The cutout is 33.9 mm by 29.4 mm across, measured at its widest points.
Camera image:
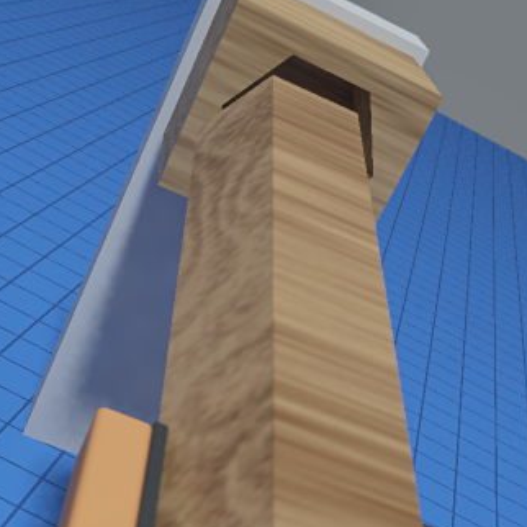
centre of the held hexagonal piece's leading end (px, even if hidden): (281, 162)
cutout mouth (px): (298, 141)
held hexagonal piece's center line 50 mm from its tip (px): (283, 297)
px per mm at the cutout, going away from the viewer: 5.0
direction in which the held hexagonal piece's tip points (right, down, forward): [-0.01, -0.60, 0.80]
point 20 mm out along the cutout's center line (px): (306, 170)
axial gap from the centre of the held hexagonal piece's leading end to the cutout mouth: 21.0 mm
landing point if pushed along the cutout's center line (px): (275, 132)

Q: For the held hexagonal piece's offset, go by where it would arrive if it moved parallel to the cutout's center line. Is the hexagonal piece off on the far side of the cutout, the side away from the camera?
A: No

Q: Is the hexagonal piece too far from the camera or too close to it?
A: Too close to the camera, by 3.0 mm.

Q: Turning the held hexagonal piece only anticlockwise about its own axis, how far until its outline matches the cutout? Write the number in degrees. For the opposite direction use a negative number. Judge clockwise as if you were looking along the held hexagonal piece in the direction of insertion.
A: -1.1

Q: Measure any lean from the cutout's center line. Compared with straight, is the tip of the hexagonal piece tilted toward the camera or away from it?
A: The tip is tilted 6.1° toward the camera.

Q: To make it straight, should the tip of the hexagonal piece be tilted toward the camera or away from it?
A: The tip should be tilted 6.1° away from the camera.

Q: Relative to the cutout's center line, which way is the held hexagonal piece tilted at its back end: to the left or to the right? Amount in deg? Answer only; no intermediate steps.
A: left, 4.4°

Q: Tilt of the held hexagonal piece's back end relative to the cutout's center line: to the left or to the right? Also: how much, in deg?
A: left, 4.4°
